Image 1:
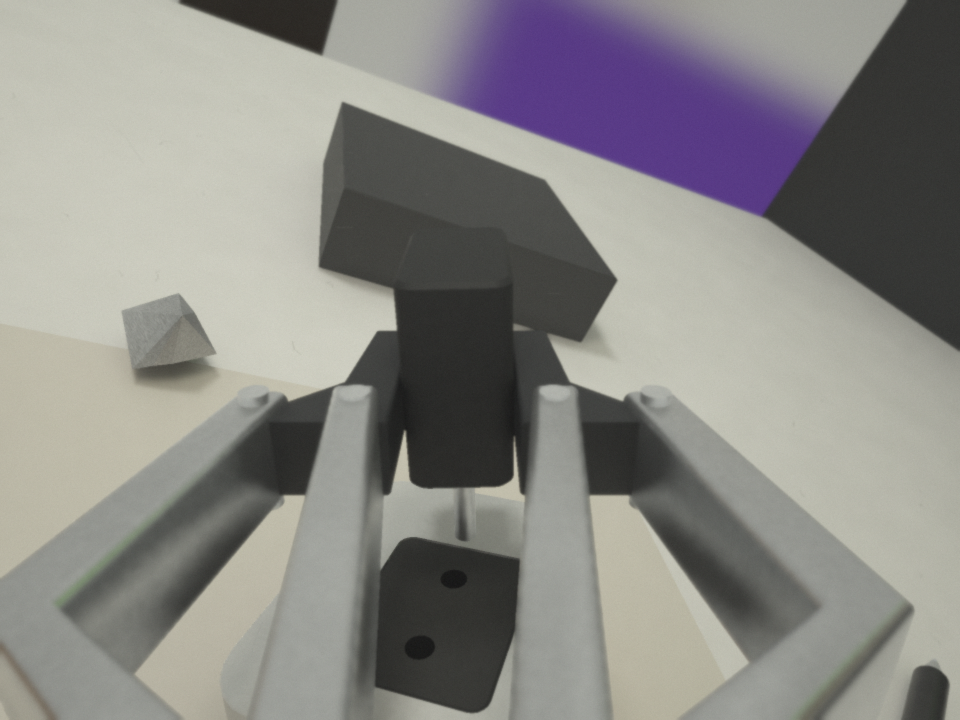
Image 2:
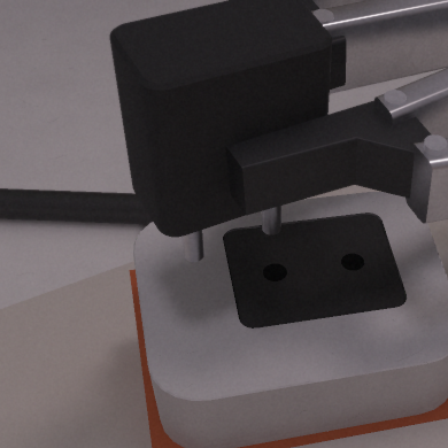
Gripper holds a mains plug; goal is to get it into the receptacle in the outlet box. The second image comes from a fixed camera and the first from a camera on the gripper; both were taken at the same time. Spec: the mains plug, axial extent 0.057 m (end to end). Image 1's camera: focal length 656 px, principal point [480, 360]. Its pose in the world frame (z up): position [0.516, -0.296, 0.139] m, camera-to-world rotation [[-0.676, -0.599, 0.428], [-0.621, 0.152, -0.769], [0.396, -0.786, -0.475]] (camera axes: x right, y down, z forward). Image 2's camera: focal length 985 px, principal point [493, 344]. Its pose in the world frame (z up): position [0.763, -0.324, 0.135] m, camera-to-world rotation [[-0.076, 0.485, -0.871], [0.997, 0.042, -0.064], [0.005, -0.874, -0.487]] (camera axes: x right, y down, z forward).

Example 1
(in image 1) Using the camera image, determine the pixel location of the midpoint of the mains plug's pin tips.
[466, 506]
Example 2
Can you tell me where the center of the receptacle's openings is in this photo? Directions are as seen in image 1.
[437, 610]
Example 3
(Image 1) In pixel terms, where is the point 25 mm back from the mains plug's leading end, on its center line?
[462, 405]
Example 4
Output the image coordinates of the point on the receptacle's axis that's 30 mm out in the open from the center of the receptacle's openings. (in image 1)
[433, 484]
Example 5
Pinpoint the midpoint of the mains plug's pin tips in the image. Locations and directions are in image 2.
[233, 242]
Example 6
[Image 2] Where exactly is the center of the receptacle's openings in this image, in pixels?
[314, 267]
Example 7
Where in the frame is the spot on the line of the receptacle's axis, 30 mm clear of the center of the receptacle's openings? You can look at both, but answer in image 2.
[314, 176]
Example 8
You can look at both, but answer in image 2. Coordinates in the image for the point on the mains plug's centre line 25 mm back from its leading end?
[229, 161]
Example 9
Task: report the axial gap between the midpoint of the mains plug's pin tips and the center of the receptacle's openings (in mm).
12
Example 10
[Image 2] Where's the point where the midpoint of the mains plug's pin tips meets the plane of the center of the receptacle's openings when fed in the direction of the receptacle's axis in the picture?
[236, 277]
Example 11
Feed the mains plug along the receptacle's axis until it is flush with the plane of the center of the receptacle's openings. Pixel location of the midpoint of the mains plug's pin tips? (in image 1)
[466, 551]
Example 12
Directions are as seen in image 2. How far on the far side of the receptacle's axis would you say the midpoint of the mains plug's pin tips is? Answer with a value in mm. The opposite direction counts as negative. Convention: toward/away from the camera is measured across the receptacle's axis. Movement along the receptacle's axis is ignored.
-3
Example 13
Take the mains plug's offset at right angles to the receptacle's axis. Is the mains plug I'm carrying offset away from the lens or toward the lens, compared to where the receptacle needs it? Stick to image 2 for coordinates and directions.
It's offset toward the lens.
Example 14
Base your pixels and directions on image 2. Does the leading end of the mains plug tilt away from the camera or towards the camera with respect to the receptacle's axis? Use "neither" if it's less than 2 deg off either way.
neither
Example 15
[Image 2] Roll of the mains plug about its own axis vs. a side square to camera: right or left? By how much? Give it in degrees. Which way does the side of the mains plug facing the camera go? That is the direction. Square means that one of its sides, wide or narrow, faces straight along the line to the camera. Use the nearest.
24 deg right
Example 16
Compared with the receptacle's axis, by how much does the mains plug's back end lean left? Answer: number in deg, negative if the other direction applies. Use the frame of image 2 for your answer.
-2
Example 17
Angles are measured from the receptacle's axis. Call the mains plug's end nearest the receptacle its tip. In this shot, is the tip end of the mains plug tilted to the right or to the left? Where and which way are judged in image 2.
It's tilted to the left.
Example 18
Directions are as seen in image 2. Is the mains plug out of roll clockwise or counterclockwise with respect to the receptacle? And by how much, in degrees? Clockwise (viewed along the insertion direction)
17 deg counterclockwise
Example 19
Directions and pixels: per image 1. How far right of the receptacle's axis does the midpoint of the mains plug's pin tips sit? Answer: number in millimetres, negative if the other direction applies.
6
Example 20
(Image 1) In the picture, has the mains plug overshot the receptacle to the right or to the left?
It has overshot to the right.
